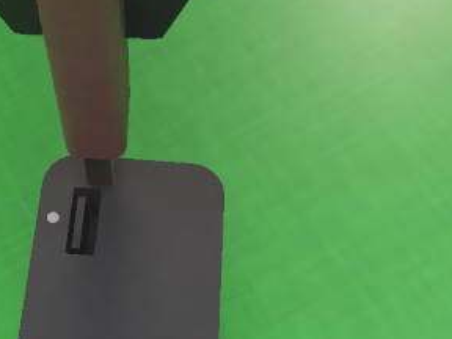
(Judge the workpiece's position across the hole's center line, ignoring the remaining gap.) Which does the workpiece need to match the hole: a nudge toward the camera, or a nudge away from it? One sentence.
It needs a nudge toward the camera.
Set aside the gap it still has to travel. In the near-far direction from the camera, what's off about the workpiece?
It's too far from the camera.
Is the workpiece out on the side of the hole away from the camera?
Yes
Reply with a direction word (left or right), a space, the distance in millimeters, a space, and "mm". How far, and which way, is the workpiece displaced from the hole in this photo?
right 4.6 mm
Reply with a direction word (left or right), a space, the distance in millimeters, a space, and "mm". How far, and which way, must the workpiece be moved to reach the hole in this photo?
left 4.6 mm
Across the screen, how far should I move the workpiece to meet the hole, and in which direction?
4.6 mm to the left
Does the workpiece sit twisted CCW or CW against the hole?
It sits twisted 3° CCW.
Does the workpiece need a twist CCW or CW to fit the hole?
It needs a 3° twist CW.
